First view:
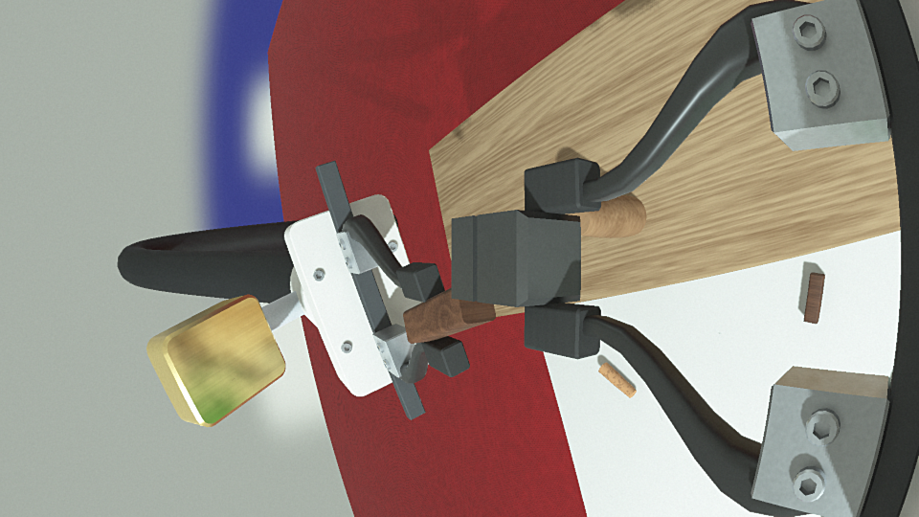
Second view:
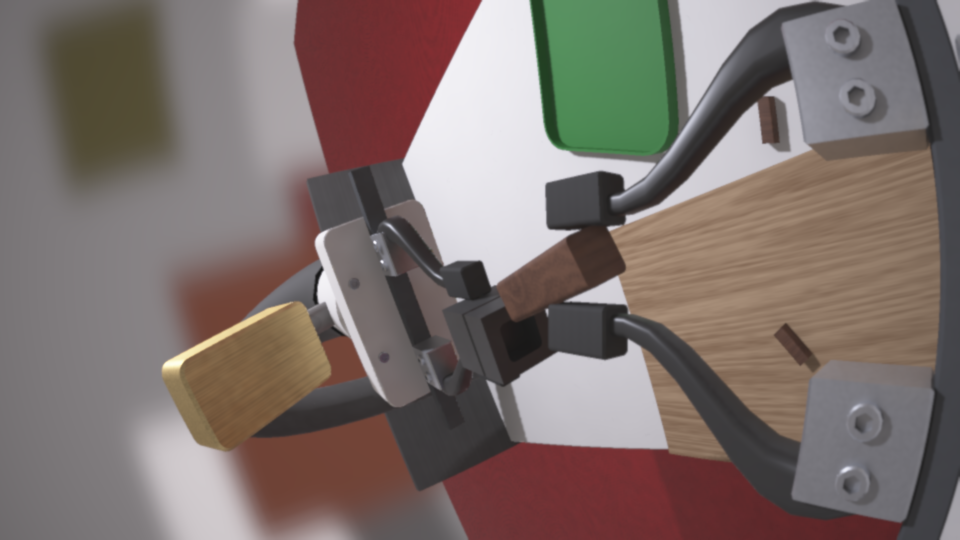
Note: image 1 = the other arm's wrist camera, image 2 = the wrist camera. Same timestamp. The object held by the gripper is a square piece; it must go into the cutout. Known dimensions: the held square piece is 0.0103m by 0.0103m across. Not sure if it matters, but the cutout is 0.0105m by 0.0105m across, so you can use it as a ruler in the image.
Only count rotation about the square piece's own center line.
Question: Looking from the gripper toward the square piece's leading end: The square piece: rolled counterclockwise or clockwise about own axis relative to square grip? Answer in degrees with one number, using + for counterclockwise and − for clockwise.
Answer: 19

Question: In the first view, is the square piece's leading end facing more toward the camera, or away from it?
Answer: toward
